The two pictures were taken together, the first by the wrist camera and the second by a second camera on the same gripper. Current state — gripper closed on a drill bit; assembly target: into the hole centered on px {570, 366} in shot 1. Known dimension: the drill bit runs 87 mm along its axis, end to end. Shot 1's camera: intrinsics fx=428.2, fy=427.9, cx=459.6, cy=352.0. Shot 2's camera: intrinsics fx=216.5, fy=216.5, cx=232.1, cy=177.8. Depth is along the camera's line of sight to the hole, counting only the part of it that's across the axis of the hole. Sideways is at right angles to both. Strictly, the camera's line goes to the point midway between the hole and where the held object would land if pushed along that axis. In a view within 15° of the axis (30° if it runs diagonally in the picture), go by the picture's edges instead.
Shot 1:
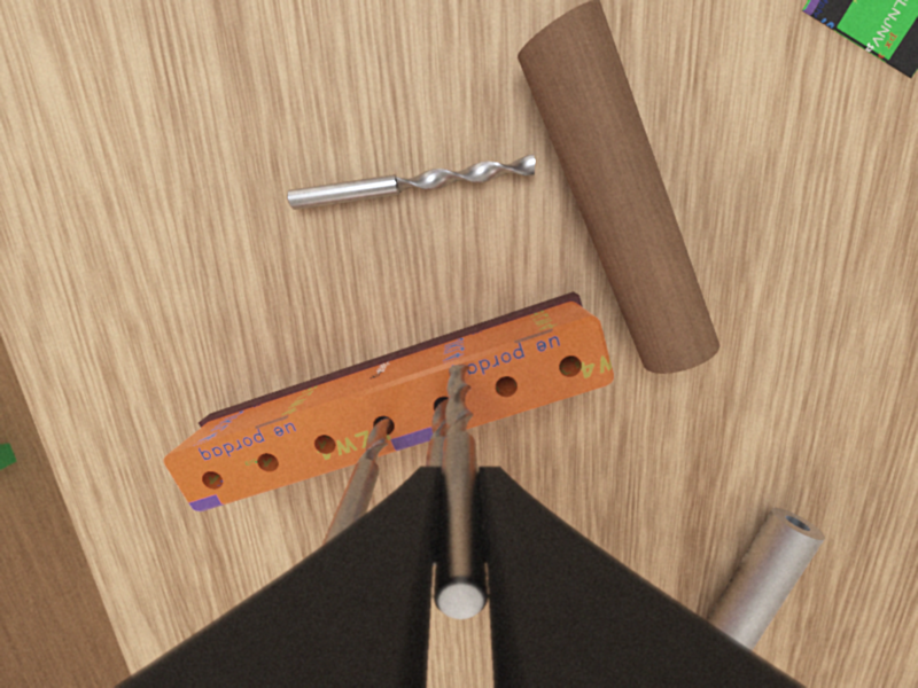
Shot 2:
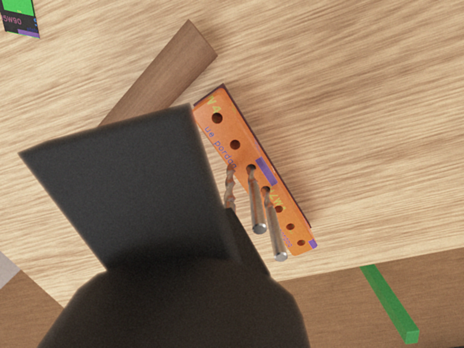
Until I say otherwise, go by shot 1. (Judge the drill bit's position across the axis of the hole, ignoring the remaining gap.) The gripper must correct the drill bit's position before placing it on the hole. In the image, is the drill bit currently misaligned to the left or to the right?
To the left

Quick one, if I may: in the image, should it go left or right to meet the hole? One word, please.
right
